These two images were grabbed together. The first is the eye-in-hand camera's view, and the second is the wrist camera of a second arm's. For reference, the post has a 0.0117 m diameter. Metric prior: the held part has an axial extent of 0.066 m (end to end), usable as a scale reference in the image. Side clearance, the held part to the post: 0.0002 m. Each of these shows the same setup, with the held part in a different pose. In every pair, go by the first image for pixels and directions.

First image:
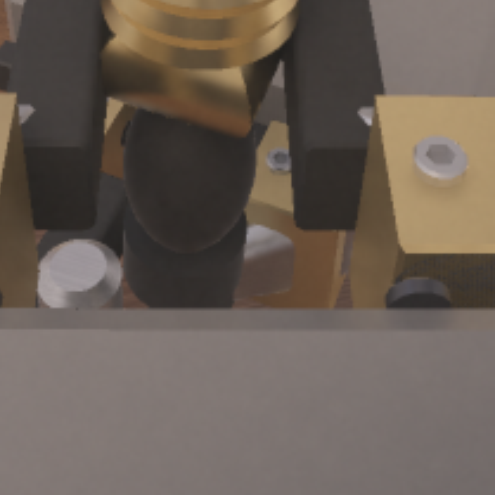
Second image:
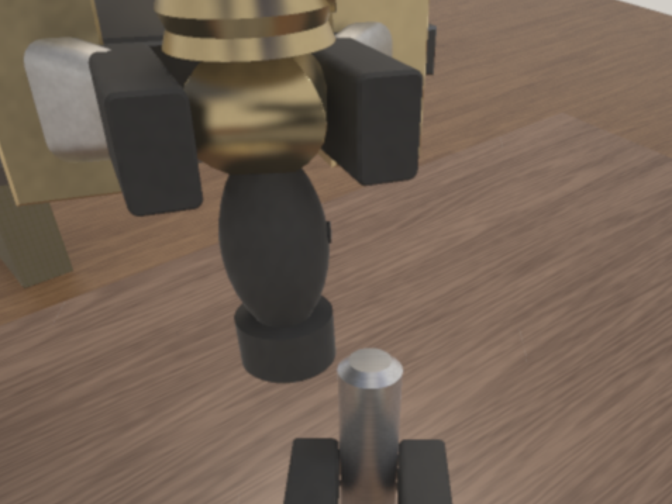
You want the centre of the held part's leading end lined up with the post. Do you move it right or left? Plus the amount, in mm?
left, 14 mm
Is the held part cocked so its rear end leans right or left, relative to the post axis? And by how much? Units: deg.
right, 2°
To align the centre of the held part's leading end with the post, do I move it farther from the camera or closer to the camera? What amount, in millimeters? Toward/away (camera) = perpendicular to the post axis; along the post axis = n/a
farther, 3 mm
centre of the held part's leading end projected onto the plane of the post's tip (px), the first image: (182,277)

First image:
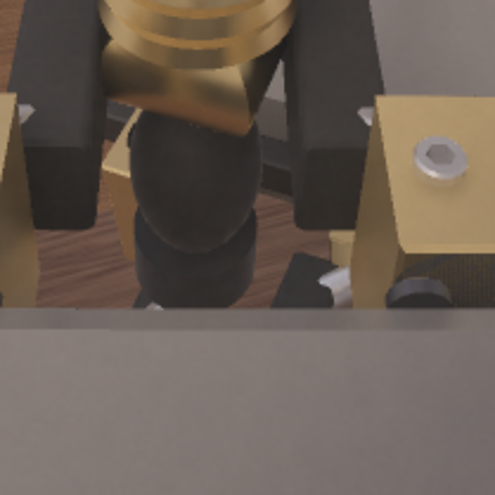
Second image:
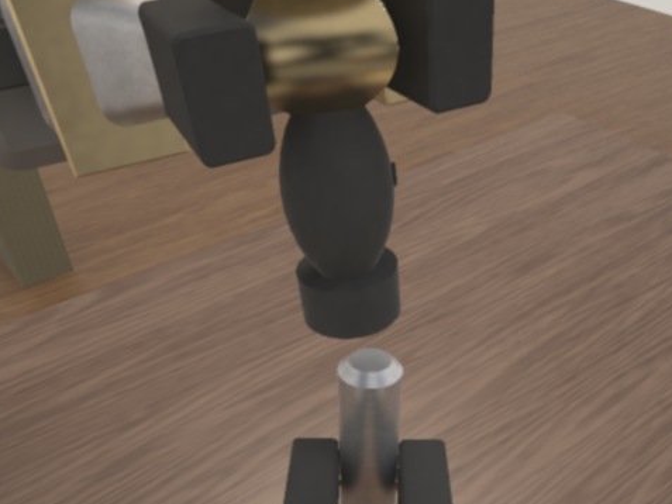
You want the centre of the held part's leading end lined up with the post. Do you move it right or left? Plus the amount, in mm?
left, 4 mm
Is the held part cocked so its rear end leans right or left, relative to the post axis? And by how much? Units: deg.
right, 6°
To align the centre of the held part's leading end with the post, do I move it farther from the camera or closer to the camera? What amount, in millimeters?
closer, 1 mm
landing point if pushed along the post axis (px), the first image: (203,312)

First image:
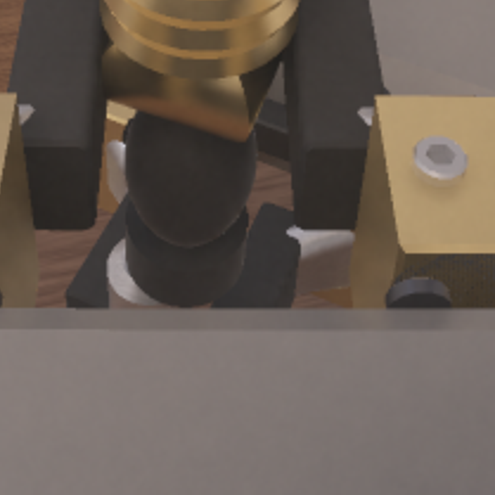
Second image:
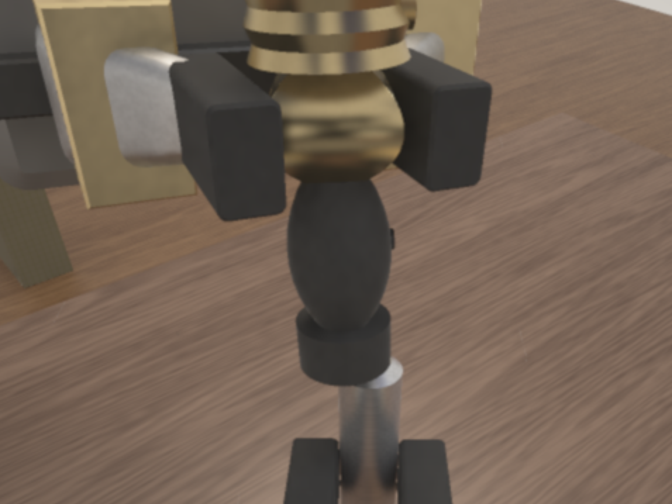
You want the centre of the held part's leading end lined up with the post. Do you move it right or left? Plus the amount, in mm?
left, 5 mm
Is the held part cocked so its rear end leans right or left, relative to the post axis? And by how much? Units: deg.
right, 1°
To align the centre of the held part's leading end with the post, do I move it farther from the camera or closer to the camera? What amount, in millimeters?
0 mm
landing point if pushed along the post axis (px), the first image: (185,258)

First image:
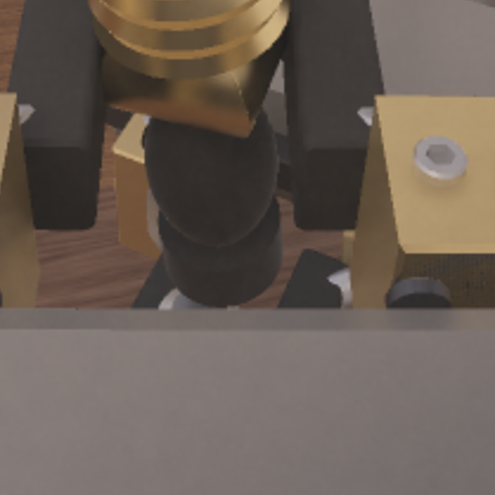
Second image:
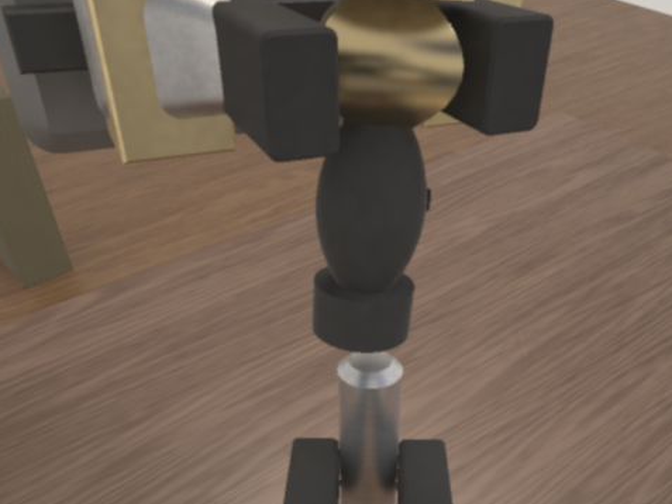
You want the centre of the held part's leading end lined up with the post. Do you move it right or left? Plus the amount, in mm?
left, 3 mm
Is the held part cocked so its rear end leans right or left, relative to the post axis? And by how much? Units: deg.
left, 5°
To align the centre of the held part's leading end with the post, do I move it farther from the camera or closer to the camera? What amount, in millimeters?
closer, 3 mm
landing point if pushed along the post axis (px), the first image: (222,291)

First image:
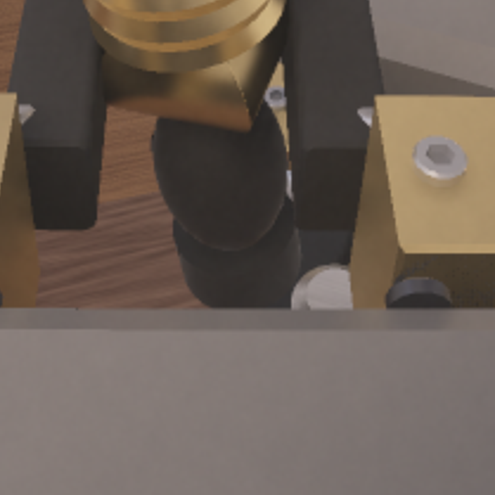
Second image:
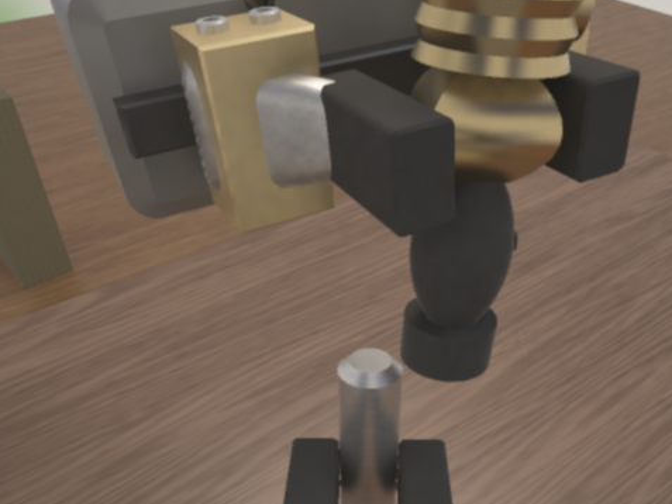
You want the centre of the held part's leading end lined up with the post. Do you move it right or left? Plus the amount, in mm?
right, 12 mm
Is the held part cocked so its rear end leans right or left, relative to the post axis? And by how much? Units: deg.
left, 3°
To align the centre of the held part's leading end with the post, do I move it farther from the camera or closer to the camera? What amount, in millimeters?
closer, 6 mm
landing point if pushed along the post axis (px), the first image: (242,263)
